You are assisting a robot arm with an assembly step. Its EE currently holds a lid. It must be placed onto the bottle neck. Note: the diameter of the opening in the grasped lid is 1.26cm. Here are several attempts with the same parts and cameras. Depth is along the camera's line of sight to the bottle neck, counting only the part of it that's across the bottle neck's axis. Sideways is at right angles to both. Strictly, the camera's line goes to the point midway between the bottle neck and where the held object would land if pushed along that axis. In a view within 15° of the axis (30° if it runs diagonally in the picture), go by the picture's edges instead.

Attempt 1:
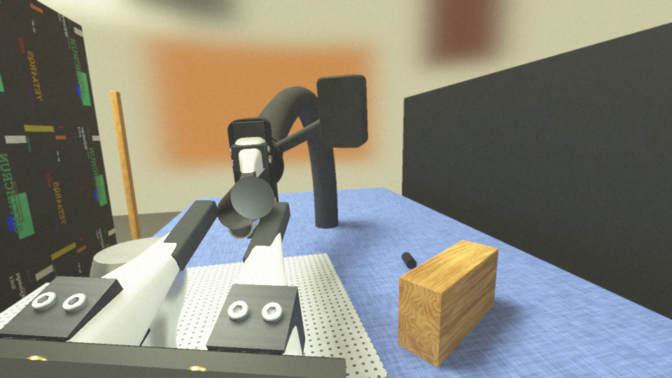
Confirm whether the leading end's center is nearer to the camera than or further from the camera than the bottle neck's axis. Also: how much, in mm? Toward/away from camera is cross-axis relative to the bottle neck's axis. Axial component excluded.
8.6 mm nearer
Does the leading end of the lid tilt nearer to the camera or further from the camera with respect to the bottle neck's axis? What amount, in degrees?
33 degrees further
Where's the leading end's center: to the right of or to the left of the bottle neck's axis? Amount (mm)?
4.3 mm left
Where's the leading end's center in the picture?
(235,211)
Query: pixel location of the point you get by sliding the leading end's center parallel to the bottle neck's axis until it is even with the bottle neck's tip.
(236,208)

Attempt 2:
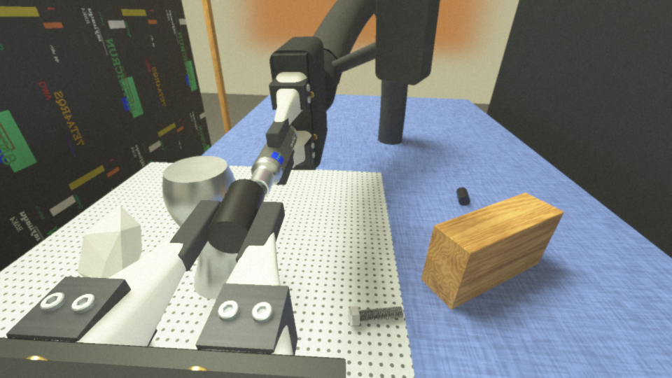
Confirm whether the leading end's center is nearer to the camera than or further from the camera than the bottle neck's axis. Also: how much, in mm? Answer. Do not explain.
7.1 mm nearer
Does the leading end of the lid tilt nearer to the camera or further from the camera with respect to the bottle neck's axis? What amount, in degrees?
3 degrees further
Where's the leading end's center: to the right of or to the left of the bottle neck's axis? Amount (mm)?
3.6 mm left
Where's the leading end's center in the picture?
(246,193)
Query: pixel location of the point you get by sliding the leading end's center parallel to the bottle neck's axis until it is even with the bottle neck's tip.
(256,175)

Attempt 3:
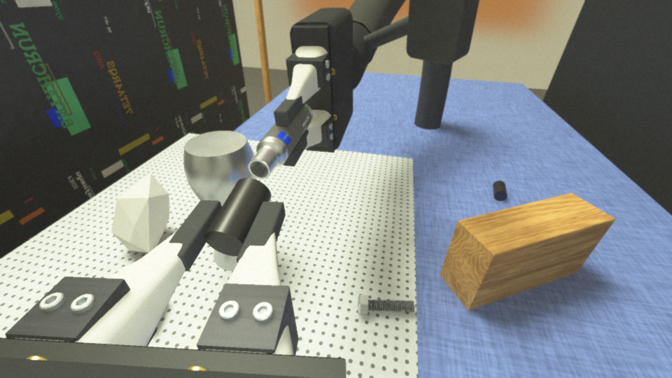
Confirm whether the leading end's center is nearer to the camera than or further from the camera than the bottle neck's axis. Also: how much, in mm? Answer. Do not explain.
2.9 mm nearer
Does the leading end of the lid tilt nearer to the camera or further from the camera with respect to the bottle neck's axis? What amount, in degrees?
6 degrees nearer
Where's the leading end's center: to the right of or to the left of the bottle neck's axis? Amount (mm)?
3.8 mm right
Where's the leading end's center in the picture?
(254,190)
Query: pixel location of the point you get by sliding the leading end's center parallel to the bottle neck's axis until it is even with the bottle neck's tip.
(268,170)

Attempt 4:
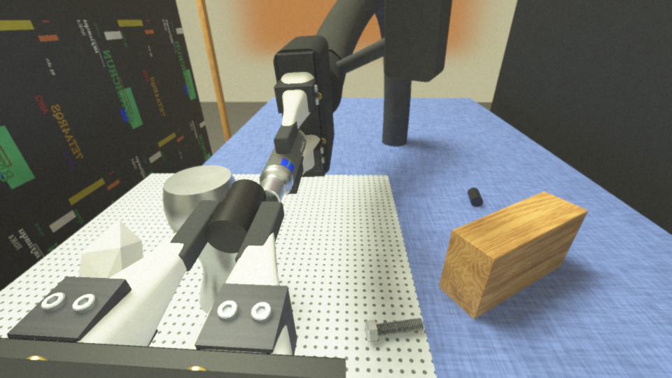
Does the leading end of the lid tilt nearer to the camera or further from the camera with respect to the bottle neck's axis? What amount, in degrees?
1 degree further
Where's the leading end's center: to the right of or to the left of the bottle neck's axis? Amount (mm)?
9.2 mm left
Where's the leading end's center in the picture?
(248,194)
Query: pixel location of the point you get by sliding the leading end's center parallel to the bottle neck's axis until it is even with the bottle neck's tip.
(248,193)

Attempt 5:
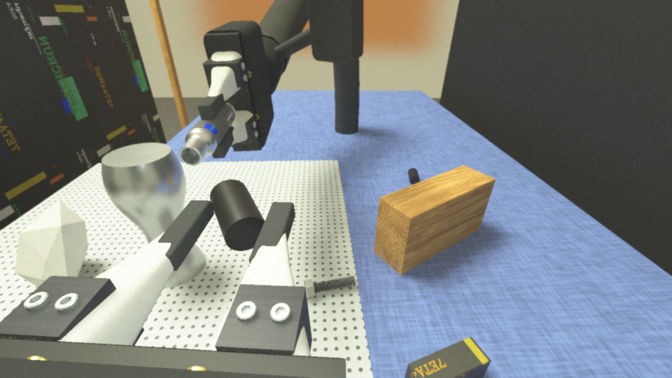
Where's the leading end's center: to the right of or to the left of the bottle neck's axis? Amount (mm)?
23.5 mm right
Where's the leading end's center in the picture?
(229,194)
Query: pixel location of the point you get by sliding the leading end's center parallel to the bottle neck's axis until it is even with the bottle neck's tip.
(244,159)

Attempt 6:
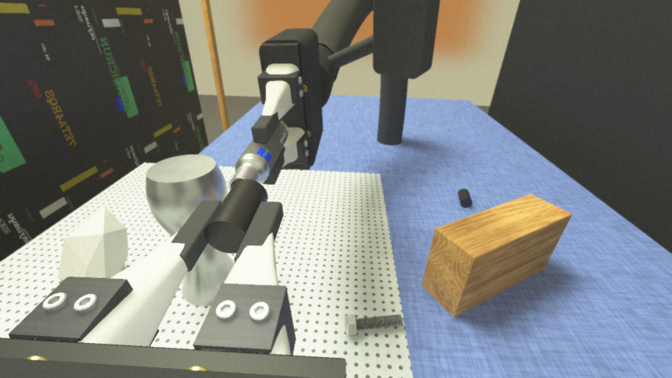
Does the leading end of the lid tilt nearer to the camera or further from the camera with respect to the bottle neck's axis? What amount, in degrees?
0 degrees
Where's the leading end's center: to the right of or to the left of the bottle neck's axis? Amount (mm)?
4.7 mm right
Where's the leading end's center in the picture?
(250,193)
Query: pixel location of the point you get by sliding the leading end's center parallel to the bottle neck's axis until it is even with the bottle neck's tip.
(252,190)

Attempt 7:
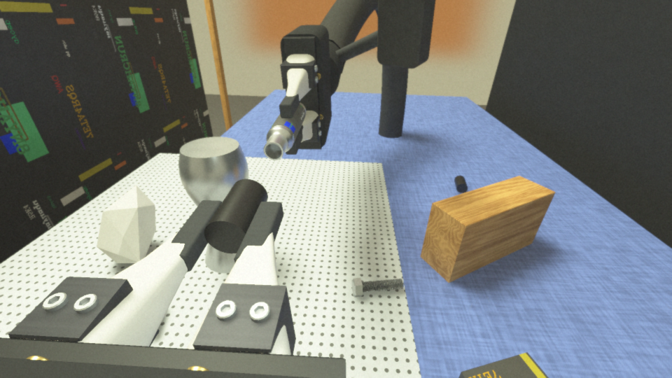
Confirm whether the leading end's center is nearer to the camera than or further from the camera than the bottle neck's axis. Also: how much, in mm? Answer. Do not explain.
0.0 mm
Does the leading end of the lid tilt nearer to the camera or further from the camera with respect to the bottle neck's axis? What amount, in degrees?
0 degrees
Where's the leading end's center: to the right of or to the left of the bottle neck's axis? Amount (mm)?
0.0 mm
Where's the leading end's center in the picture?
(250,193)
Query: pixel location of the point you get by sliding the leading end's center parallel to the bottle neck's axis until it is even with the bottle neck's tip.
(273,151)

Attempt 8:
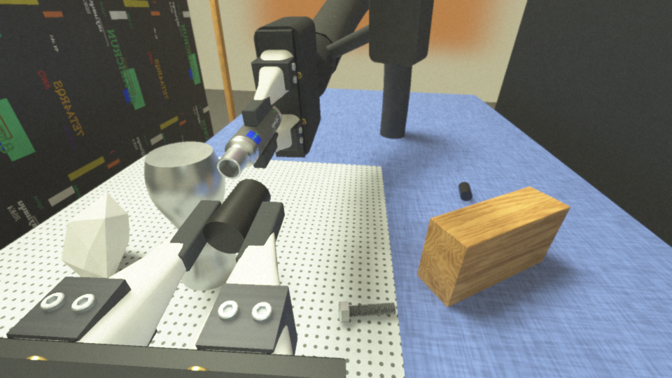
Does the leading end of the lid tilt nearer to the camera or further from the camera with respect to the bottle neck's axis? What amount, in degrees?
2 degrees nearer
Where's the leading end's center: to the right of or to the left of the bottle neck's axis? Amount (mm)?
14.9 mm right
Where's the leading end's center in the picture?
(253,193)
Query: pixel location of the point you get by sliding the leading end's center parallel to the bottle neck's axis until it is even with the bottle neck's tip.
(260,181)
